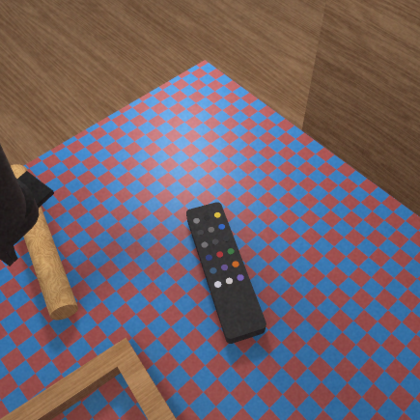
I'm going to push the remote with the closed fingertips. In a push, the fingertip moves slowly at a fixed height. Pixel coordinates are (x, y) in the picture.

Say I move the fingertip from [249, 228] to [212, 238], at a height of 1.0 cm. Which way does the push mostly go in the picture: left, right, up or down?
left

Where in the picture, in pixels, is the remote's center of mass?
[223, 267]

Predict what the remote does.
It slides, and turns counterclockwise by about 15° (seen from above).
